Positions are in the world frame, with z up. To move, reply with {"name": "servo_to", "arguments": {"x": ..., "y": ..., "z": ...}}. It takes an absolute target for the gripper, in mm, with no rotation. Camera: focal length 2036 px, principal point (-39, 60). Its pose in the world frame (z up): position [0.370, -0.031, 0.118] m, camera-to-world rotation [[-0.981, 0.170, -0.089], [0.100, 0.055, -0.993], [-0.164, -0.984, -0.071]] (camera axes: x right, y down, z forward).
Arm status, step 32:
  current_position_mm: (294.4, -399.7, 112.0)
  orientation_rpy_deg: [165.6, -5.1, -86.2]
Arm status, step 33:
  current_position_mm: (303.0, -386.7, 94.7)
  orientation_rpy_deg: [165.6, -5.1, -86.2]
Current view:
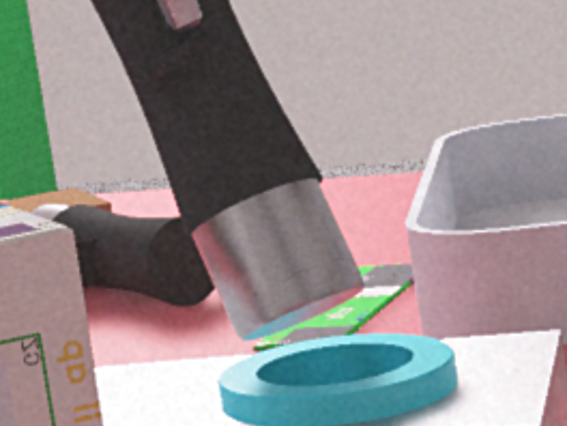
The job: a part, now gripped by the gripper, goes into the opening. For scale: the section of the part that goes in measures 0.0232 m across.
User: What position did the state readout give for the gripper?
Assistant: (303.0, -386.7, 94.7)
